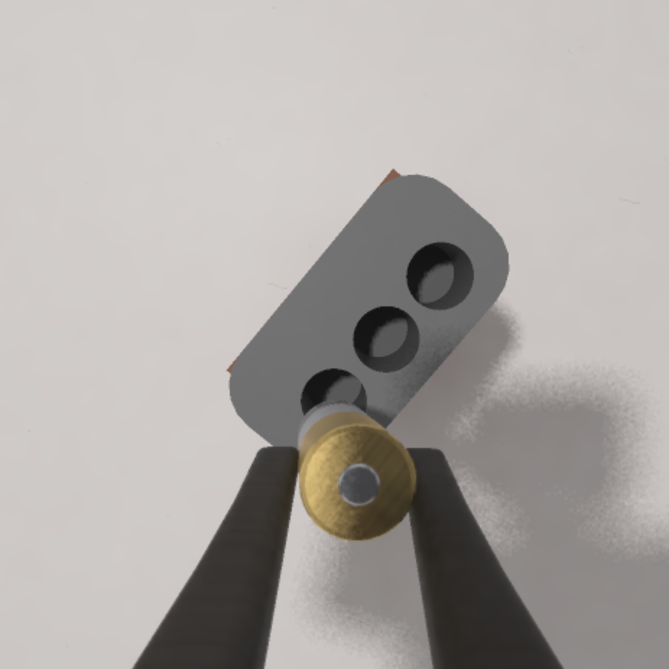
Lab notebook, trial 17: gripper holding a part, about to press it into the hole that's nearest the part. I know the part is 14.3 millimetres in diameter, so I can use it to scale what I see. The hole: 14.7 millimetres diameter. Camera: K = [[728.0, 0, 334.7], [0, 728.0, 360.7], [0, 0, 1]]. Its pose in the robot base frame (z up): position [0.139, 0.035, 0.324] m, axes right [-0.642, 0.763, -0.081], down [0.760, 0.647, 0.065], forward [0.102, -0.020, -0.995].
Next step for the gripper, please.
Swing the part's tail end 2.4 deg to the left and 7.9 deg toward the bottom of the picture, pivoting on its tip. Move the part 2 mm toward the top of the picture. Then guide it straight in.

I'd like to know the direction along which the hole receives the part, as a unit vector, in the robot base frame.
[0.00, -0.12, -0.99]

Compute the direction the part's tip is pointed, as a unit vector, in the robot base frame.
[0.13, -0.07, -0.99]

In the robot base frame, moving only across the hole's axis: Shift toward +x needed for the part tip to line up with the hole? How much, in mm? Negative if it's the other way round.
-2

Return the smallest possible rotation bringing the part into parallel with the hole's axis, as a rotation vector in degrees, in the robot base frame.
[-3, 8, -1]

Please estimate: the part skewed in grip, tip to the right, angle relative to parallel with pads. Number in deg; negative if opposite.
-4.4
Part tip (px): (335, 437)
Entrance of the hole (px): (333, 401)
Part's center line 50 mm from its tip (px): (358, 483)
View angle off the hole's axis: 11.4 deg
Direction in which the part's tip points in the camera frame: [-0.05, -0.01, 1.00]

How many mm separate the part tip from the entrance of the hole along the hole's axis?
Can't tell exactly when looking along the axis: about 21 to 38 mm. A look from the side would help.
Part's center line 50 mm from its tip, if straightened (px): (340, 539)
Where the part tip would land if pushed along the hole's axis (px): (334, 410)
